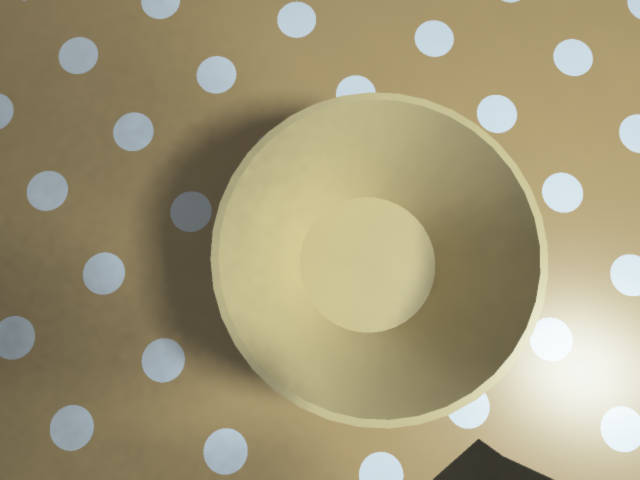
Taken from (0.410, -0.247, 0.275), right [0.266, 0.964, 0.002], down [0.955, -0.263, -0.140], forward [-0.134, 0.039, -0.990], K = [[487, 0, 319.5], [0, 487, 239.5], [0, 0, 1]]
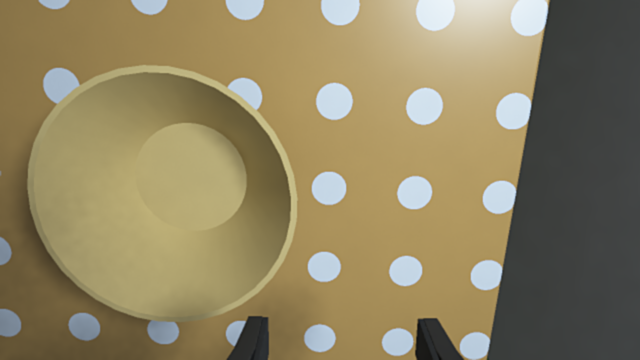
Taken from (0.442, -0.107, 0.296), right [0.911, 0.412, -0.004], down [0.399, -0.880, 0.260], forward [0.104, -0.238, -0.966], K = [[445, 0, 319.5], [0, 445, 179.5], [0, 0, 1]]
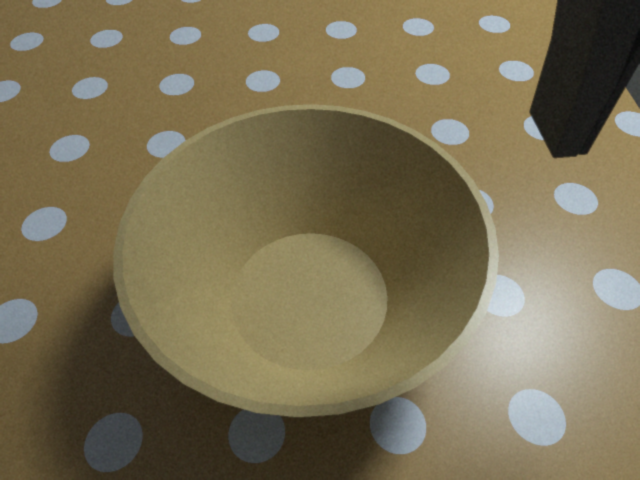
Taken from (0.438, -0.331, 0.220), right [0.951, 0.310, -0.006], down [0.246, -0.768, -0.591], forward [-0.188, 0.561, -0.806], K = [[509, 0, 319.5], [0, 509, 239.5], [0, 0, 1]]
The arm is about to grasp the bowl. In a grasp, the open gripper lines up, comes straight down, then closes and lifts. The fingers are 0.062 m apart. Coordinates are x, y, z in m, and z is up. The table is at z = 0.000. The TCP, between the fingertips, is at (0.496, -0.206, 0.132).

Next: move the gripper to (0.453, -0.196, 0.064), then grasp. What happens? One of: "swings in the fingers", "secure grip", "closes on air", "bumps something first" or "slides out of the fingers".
closes on air

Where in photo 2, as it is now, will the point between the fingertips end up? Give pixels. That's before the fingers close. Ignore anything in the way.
(274, 219)

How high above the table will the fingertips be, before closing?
0.064 m

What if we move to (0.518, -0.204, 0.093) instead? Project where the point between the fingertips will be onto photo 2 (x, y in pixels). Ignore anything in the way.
(379, 303)

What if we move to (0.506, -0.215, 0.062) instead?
(345, 283)

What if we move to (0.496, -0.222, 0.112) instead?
(325, 337)
